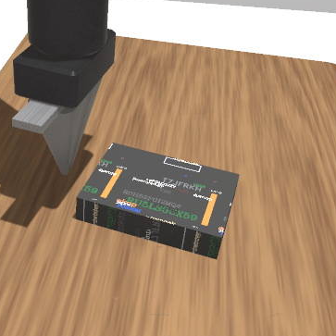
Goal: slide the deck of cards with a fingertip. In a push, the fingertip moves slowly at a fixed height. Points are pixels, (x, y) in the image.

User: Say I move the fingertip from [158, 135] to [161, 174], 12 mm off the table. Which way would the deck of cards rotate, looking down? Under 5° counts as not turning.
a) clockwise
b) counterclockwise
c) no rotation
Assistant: c
